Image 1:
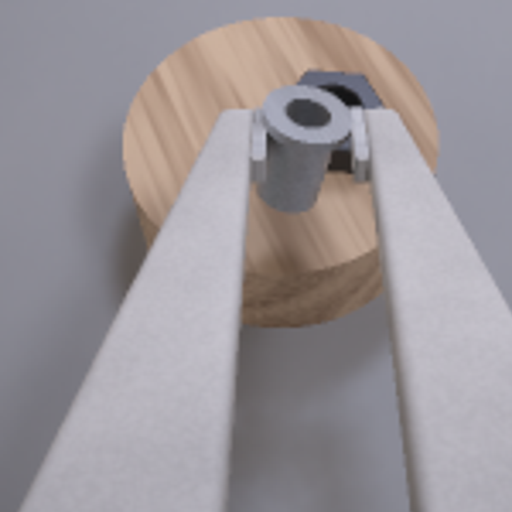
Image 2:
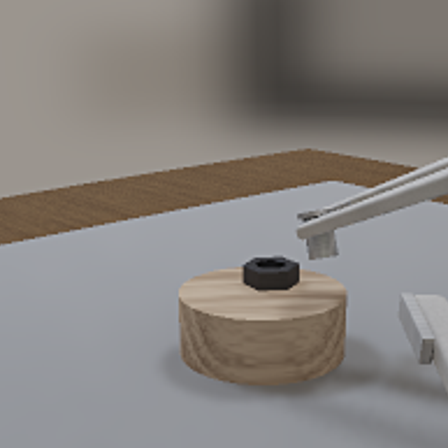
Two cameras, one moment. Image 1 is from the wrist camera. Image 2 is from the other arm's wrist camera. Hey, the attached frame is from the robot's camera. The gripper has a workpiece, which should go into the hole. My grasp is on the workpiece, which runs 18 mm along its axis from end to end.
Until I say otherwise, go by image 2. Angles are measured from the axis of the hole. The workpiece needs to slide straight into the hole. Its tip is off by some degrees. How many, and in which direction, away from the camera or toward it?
15.8 degrees, toward the camera.

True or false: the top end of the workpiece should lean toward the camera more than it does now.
True

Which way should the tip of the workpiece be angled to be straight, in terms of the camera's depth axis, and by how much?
Away from the camera, 15.8°

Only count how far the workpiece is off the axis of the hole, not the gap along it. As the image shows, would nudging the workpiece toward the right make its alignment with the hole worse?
Yes

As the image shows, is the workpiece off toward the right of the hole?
Yes

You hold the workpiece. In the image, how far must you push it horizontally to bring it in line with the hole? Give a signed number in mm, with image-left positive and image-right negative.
+20.6 mm

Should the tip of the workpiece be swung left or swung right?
It should be swung left.

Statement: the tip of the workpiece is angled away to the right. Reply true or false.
true

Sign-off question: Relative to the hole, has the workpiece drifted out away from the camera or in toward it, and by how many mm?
In toward the camera, 15.5 mm
